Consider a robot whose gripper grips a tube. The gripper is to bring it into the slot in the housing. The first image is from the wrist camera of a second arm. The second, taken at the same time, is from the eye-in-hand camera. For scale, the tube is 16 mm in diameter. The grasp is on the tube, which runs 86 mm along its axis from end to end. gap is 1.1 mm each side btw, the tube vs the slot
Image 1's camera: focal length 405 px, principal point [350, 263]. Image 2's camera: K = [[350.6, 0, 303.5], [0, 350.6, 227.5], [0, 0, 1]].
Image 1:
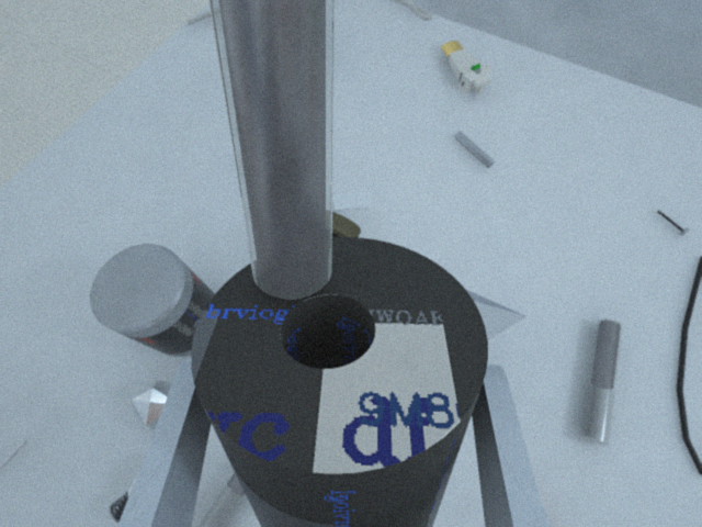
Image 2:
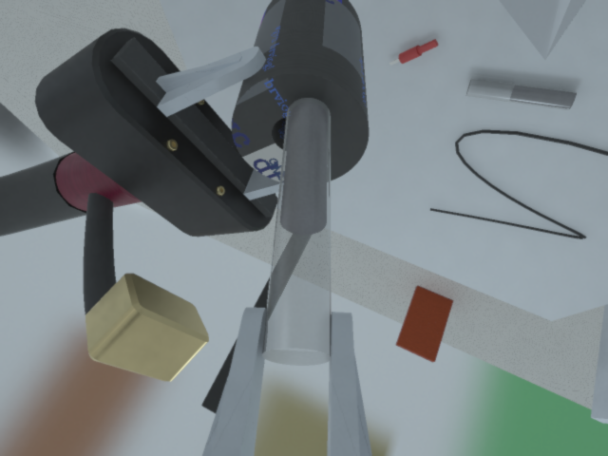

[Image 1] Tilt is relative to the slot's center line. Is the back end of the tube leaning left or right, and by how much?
Right, 3°
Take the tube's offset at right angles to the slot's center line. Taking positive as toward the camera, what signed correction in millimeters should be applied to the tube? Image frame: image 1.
+13 mm
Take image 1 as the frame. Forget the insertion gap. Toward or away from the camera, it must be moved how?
Toward the camera
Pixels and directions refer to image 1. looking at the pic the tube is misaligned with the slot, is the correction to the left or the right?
to the right
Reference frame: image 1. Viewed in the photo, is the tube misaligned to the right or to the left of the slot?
Left
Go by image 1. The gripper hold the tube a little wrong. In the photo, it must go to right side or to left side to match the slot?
Right side
